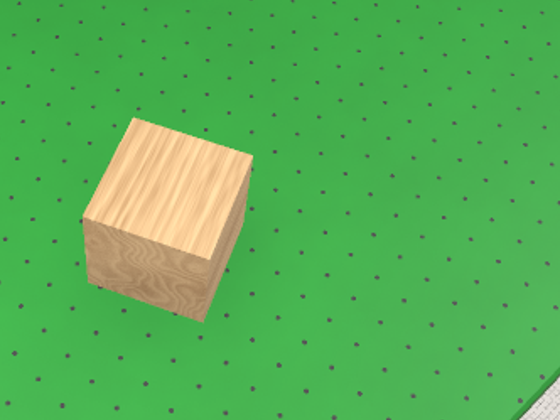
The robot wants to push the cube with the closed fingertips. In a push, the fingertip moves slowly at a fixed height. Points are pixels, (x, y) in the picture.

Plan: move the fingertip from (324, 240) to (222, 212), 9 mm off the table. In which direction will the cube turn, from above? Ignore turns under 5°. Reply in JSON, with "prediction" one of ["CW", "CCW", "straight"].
{"prediction": "CCW"}

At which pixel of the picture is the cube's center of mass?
(168, 220)

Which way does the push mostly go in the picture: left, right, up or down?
left
